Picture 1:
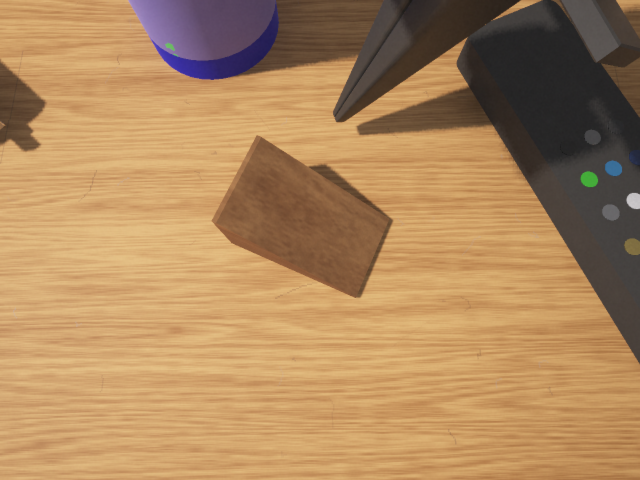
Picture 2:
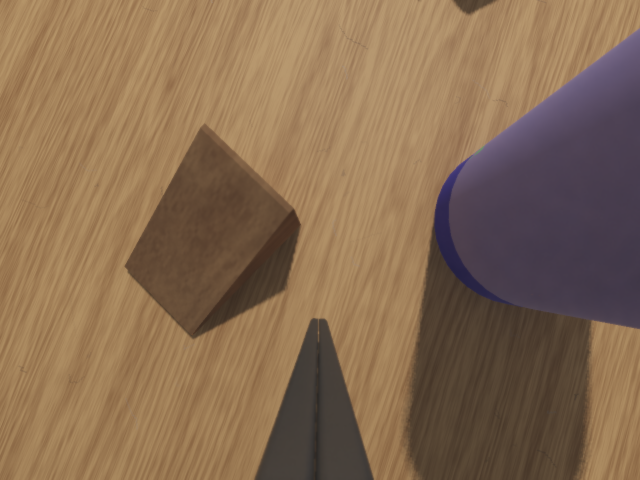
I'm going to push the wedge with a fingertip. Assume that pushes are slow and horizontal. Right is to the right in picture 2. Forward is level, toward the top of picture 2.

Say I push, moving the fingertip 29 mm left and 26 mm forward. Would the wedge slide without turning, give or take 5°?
Yes.
